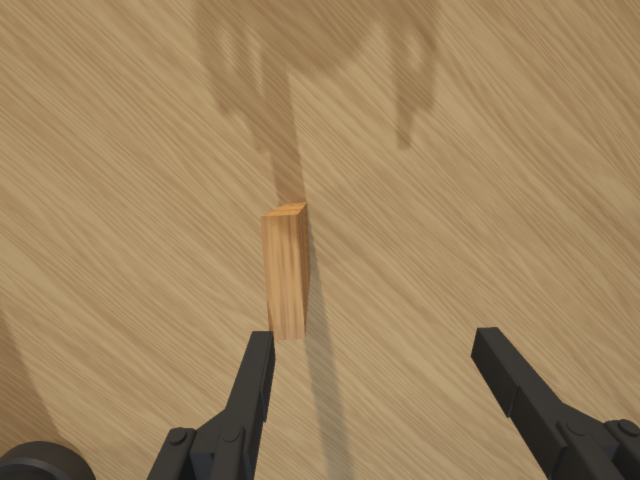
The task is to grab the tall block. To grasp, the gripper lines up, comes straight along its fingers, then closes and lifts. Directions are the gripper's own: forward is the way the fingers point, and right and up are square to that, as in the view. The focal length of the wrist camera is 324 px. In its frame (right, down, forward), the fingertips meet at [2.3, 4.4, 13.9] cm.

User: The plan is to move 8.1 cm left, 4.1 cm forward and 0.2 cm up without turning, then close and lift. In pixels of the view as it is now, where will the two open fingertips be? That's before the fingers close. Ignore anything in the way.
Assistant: [133, 291] and [290, 289]

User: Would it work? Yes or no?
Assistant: No

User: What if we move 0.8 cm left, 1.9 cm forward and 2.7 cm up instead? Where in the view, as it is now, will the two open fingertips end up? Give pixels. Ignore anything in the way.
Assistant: [257, 269] and [447, 266]

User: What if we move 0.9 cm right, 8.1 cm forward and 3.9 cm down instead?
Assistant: [305, 307] and [425, 305]
